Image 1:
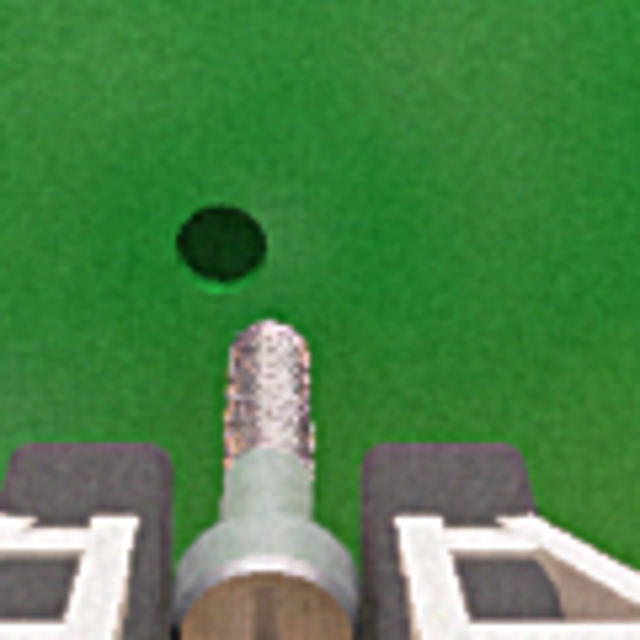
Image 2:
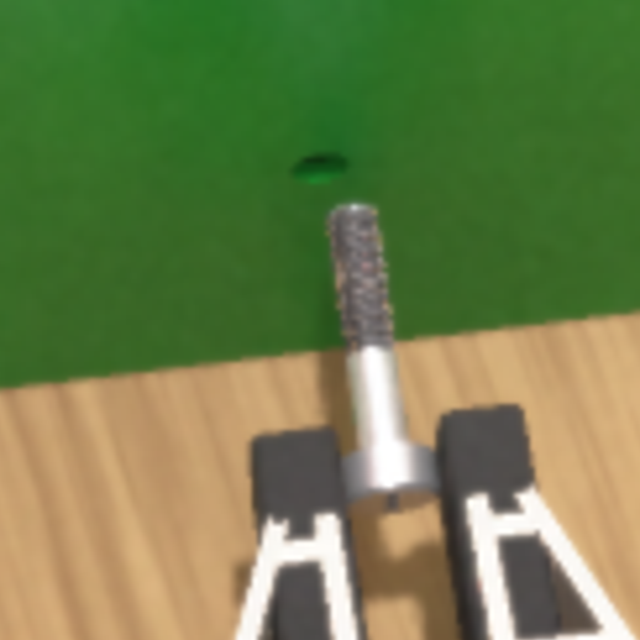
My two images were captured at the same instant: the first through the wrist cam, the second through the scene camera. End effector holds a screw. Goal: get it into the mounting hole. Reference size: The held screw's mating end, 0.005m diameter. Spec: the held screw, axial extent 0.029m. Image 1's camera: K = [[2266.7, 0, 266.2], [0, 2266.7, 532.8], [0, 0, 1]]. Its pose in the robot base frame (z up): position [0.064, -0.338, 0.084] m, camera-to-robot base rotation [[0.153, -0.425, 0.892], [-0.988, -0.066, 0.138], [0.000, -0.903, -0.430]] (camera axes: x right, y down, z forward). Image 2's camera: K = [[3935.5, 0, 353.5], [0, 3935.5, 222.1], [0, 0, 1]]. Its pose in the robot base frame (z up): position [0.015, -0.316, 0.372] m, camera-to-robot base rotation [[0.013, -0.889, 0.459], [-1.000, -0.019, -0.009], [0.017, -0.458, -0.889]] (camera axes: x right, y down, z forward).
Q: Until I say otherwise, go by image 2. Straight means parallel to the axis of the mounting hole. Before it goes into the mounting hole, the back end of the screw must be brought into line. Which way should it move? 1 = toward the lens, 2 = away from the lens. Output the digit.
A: 1

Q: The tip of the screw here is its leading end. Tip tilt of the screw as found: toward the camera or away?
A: As found, the tip is tilted 8° toward the camera.

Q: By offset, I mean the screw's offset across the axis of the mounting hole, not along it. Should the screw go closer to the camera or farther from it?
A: Closer

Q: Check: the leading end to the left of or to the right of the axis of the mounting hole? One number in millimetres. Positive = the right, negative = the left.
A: 2
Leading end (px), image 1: [268, 357]
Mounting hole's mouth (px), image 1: [221, 248]
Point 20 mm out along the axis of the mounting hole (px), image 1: [214, 371]
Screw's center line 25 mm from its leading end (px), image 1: [266, 593]
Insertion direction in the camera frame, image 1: [0.00, -0.43, 0.90]
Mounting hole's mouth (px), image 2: [319, 168]
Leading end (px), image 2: [350, 213]
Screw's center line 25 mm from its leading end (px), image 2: [386, 460]
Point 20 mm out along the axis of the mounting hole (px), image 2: [349, 356]
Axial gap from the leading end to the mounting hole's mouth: 2 mm
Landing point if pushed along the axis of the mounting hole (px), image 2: [348, 195]
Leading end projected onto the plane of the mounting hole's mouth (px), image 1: [268, 345]

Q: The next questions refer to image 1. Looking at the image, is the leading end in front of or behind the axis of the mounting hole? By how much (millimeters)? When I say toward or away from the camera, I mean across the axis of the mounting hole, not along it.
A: Behind, 6 mm

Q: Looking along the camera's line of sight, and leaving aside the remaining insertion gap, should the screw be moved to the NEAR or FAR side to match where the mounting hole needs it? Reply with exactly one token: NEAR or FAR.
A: NEAR
